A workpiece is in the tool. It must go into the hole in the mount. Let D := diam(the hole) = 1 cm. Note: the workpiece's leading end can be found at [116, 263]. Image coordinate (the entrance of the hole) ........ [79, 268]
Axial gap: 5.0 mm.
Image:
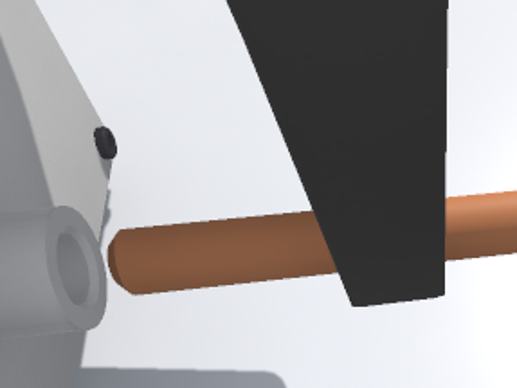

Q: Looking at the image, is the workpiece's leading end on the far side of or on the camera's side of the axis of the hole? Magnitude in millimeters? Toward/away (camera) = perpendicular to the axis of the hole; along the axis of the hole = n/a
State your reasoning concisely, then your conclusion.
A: Tip at [116, 263], hole at [79, 268]
Gap along the axis ≈ 5.0 mm
Pushed straight in, it lands at [78, 267]
Its miss has a component of 0.3 px towards the camera
Scale that way ≈ 3.31 px/mm
Offset = 0.3 / 3.31 = 0.1 mm
So: camera's side, 0.1 mm

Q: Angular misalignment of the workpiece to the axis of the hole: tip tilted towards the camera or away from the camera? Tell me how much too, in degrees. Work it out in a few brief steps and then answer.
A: If it were straight, the workpiece would be seen about 69° from end-on
It's seen about 70° from end-on
Its tail end leans 70 - 69 = 1° away from the camera, so its tip points towards the camera
So: towards, 1 degree

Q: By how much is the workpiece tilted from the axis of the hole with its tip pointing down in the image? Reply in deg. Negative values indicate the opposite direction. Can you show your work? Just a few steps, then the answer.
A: Tip at [116, 263]
50 mm back along its center line: [471, 226]
If it were straight, that would be at [471, 229]
The difference has a component of 2.5 px up in the image
At about 6.87 px/mm, that's 2.5 / 6.87 = 0.4 mm
Its tail end leans asin(0.4 / 50) = 0° that way
So: 0

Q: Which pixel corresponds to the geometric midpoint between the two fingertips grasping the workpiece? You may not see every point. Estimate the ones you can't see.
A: [393, 256]

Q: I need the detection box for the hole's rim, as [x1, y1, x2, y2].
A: [60, 232, 96, 304]

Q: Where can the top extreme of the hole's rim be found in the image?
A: [71, 232]

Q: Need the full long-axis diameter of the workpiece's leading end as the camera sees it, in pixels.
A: 43 px

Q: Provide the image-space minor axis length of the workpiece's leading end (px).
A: 17 px

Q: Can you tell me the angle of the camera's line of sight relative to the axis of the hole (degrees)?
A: 67 degrees
